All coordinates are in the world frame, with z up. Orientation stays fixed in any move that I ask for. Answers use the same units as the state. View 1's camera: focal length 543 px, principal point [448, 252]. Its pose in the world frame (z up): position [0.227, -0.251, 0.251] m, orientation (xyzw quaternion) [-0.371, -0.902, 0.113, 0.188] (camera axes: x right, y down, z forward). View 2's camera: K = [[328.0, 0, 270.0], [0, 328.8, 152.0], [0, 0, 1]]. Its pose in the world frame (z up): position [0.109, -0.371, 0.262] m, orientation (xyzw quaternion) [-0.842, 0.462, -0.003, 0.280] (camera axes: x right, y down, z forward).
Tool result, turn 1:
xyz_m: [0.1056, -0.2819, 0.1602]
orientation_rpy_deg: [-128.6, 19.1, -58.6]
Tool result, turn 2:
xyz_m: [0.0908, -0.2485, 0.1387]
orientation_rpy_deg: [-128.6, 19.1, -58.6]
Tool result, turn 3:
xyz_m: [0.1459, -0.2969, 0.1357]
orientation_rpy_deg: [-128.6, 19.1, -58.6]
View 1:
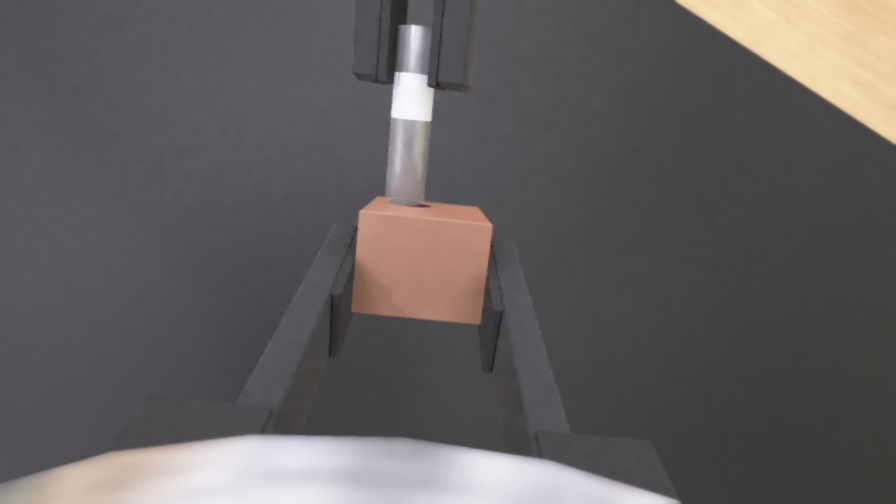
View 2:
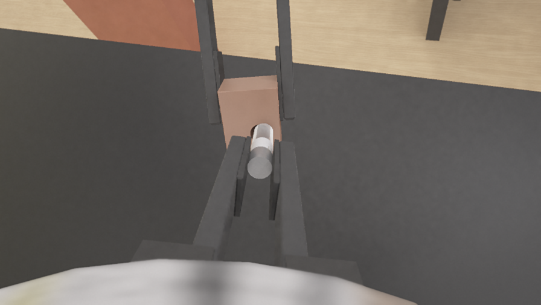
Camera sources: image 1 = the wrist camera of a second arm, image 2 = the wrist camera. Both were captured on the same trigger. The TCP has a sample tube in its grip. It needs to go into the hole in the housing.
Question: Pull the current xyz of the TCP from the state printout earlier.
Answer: [0.1459, -0.2969, 0.1357]
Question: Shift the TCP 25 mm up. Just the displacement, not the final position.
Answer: [0.0000, 0.0000, 0.0250]
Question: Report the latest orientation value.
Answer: [-128.6, 19.1, -58.6]
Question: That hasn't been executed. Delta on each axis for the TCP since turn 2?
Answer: [0.0551, -0.0484, -0.0030]
